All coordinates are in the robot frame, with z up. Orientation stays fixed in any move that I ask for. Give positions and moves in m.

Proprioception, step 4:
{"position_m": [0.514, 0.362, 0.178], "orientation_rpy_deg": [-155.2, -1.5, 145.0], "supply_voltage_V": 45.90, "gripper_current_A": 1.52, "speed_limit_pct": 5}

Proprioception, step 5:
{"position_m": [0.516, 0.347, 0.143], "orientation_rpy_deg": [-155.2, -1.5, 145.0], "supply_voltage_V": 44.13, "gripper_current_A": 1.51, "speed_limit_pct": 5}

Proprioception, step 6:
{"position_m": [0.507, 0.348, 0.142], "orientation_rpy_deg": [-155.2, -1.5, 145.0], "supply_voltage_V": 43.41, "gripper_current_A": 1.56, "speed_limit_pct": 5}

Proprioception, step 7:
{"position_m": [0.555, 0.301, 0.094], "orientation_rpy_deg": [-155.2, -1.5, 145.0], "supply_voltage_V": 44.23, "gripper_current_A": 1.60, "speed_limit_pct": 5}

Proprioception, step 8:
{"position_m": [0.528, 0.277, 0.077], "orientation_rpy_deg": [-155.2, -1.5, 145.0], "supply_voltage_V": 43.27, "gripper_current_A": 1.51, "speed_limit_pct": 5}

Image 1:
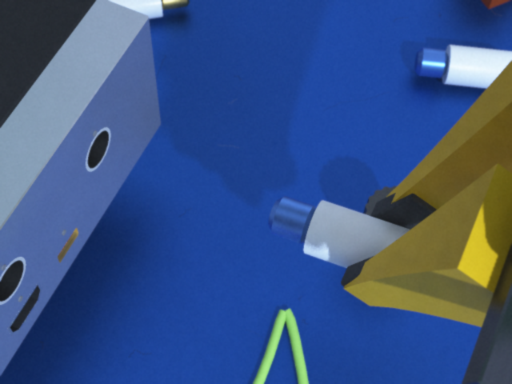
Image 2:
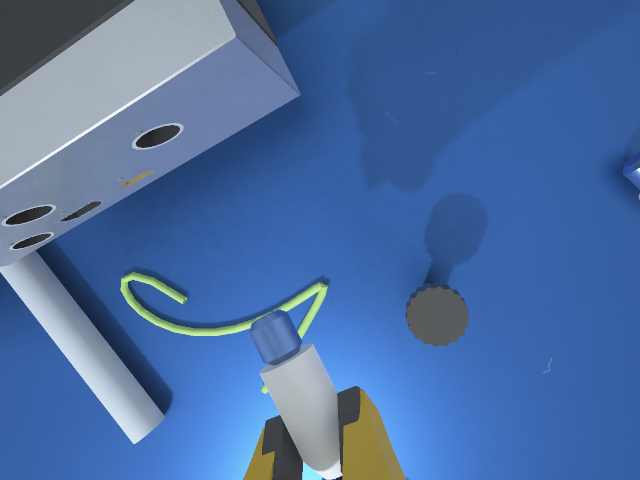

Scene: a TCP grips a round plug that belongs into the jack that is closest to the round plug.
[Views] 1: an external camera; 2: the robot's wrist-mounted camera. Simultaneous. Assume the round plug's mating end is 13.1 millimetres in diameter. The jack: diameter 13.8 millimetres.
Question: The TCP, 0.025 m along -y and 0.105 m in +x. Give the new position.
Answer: [0.633, 0.252, 0.077]
